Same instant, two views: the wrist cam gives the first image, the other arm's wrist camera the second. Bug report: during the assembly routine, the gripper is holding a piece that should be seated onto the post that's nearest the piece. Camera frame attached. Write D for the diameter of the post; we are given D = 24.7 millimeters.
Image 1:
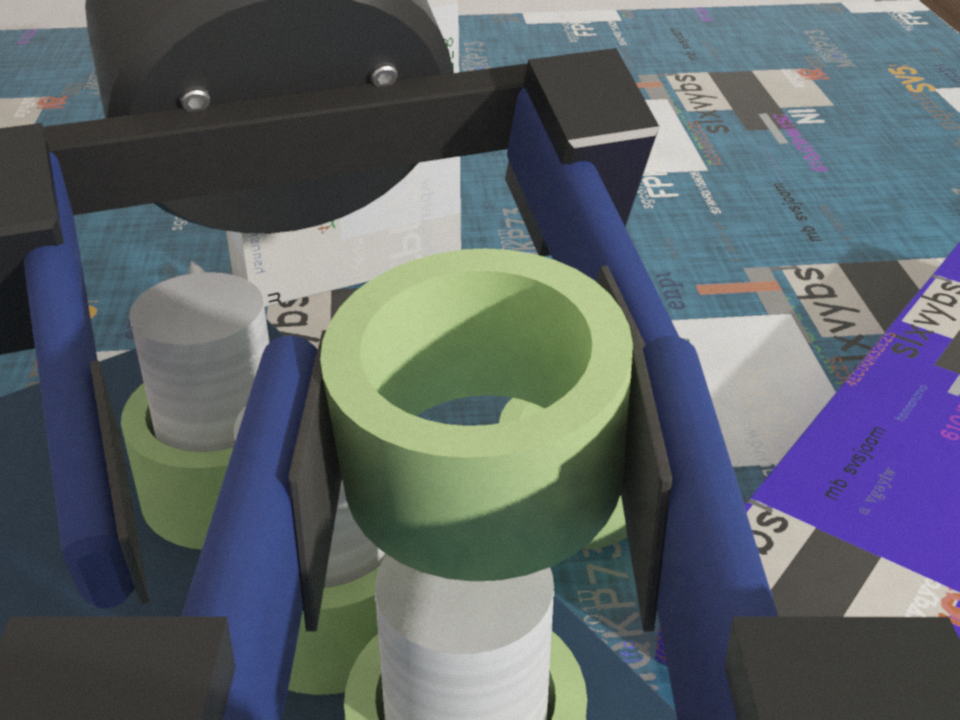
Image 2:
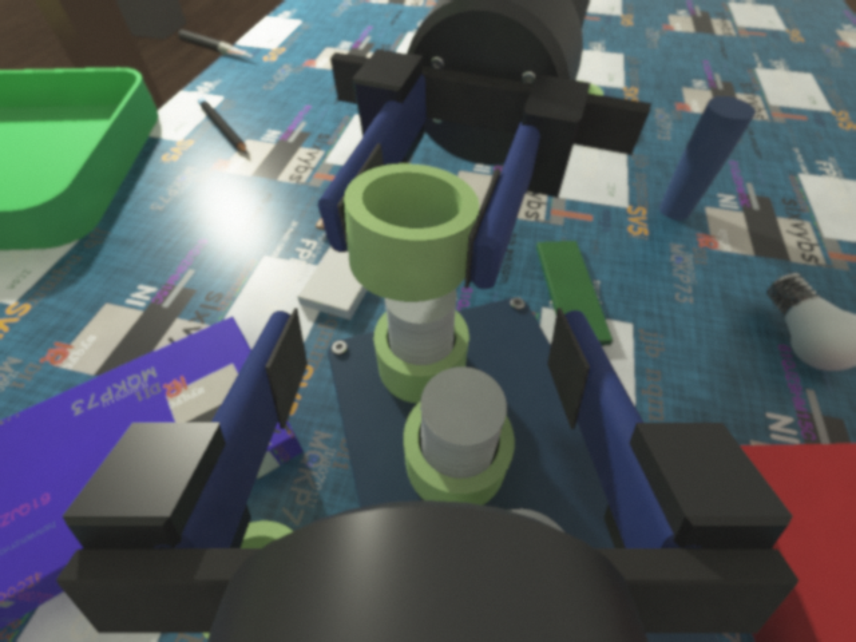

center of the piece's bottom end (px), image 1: [483, 468]
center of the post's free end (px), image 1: [464, 582]
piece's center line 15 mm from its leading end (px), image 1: [478, 385]
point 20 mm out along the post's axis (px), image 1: [463, 474]
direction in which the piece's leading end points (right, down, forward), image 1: [0.04, 0.74, 0.68]
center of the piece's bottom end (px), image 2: [408, 260]
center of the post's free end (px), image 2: [420, 294]
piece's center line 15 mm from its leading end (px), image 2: [411, 219]
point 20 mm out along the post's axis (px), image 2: [419, 252]
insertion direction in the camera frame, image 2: [0.00, 0.60, 0.80]
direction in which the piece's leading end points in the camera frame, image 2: [-0.08, 0.67, 0.74]
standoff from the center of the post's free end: 18.4 mm
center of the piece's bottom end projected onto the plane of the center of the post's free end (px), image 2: [410, 298]
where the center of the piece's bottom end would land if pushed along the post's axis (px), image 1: [483, 567]

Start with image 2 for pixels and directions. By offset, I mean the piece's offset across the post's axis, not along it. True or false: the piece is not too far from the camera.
True

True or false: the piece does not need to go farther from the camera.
False

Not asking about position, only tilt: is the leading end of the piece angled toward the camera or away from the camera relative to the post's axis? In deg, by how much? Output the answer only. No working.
5° toward

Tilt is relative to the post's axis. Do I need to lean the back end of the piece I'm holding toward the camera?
Yes.

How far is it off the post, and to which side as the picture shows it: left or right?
3.5 mm to the left

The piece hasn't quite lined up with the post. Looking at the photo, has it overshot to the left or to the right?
It has overshot to the left.
